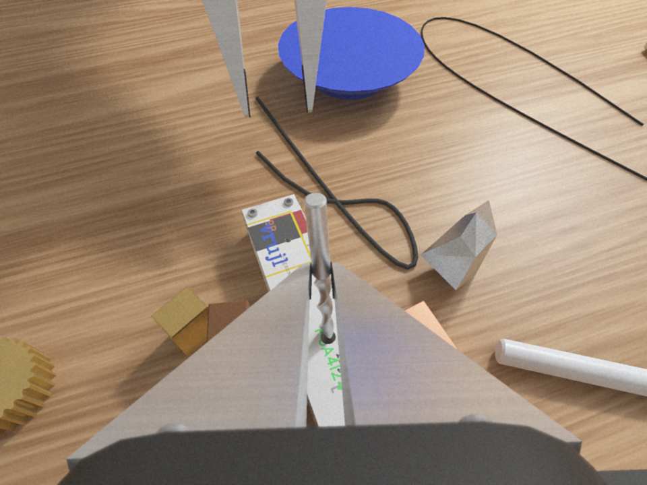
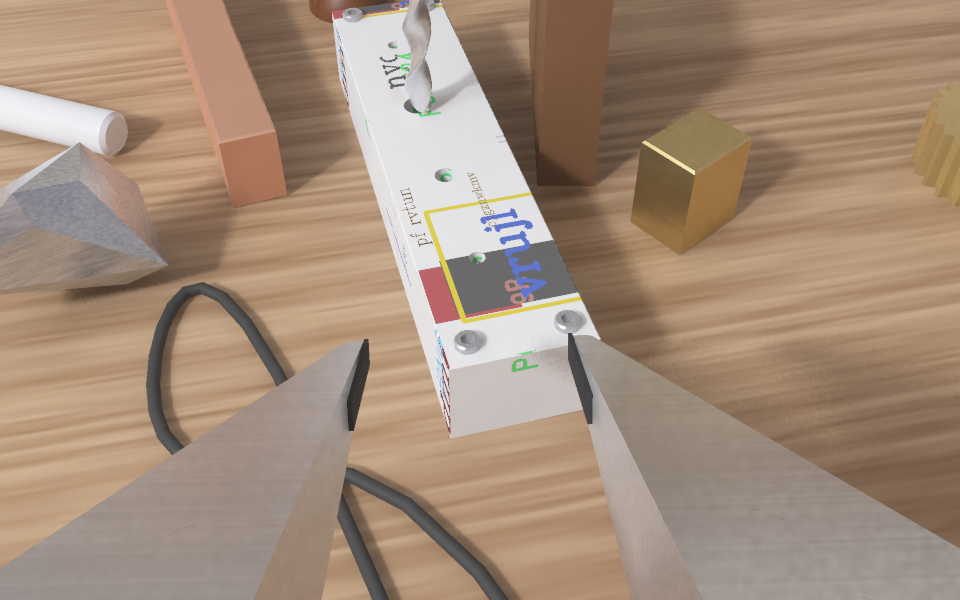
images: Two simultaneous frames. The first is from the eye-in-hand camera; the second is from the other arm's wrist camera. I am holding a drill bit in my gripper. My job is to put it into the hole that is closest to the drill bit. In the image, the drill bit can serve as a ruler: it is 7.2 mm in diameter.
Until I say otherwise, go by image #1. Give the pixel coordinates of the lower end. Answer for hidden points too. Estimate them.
(326,332)

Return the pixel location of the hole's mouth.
(328,336)

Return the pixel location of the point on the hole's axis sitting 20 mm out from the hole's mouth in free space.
(328,320)

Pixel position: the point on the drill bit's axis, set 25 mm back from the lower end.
(324,305)

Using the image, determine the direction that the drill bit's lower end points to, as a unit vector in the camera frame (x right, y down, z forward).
[0.04, 0.63, 0.77]

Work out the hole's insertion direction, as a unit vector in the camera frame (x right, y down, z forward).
[0.00, 0.54, 0.84]

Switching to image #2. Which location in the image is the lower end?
(418,104)

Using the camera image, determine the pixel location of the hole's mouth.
(417,105)

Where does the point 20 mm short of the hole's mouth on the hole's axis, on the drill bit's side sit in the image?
(414,39)

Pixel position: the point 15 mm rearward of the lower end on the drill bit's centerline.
(417,59)

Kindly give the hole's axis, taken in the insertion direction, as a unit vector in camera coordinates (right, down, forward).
[0.00, 0.69, 0.72]

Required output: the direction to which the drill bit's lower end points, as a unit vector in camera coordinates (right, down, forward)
[-0.03, 0.61, 0.79]

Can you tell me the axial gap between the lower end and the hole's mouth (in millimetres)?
1.6

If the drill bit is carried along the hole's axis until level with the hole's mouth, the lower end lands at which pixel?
(418,109)

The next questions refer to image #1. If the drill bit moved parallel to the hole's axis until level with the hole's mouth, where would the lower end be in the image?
(326,333)

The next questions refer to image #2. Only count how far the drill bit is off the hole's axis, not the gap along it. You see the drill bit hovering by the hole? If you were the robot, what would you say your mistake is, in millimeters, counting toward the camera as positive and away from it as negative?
+1.8 mm

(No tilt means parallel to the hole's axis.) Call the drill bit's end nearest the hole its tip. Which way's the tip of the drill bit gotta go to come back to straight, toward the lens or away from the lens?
Toward
